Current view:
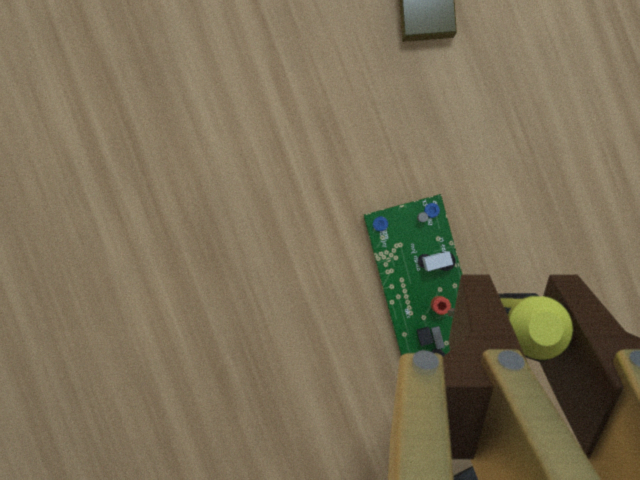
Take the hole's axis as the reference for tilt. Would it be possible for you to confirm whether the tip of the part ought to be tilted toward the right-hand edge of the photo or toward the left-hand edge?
It ought to be tilted toward the left-hand edge.
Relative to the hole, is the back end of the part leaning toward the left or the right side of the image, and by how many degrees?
Toward the left side, 2 degrees
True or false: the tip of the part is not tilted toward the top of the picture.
True
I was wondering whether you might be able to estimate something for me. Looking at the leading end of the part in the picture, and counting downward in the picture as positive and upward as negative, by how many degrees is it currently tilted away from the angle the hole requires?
+6°
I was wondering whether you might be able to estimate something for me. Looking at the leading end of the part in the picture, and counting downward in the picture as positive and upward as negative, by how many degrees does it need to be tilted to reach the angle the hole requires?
-6°
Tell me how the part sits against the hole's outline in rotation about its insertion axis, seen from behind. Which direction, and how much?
Clockwise, 15 degrees
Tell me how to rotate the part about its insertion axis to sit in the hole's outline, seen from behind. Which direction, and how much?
Counterclockwise, 15 degrees
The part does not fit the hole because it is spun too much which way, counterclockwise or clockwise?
clockwise
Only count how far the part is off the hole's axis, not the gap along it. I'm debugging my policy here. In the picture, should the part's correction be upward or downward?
Upward
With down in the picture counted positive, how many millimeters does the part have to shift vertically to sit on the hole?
-1 mm
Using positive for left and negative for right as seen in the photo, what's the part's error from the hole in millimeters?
-1 mm
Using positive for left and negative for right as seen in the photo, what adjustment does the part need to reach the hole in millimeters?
+1 mm
